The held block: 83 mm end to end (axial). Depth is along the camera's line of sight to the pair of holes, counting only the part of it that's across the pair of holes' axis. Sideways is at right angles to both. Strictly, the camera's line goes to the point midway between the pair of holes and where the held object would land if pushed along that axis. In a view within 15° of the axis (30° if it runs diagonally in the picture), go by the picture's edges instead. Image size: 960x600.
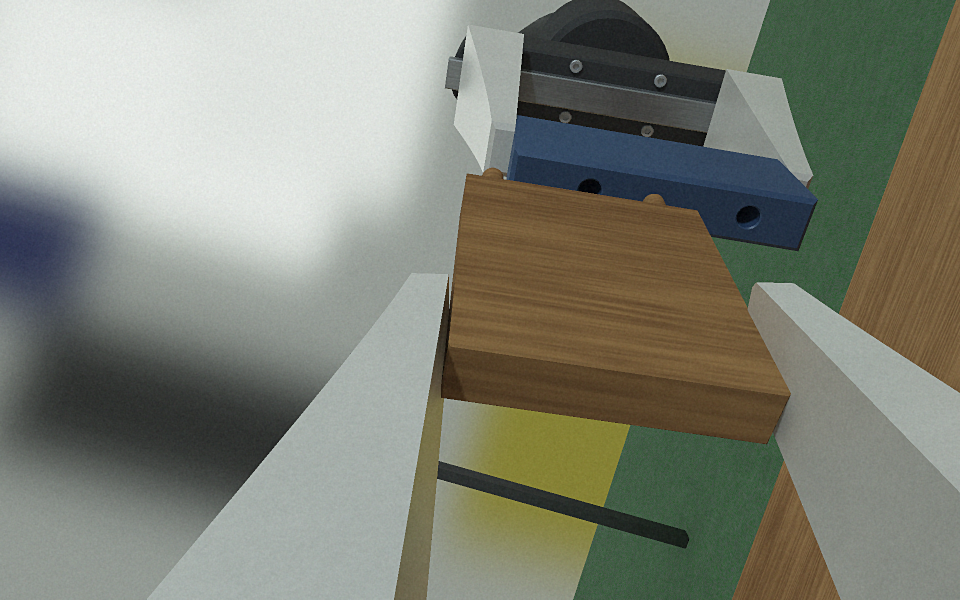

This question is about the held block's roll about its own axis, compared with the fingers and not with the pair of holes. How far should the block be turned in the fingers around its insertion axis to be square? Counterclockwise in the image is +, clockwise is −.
8°
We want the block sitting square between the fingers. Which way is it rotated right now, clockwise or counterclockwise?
Right now it's rotated clockwise, by 8°.
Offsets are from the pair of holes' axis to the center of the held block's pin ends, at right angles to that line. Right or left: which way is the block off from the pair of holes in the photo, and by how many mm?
Left, 21.9 mm
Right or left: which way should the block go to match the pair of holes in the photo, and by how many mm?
Right, 21.9 mm
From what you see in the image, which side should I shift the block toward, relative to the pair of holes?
The right
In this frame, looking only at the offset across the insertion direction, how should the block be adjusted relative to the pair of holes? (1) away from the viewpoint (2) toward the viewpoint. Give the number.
1
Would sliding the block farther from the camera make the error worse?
No
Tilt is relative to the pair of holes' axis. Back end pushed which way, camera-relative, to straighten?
Toward the camera.
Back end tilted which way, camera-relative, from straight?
Away from the camera.
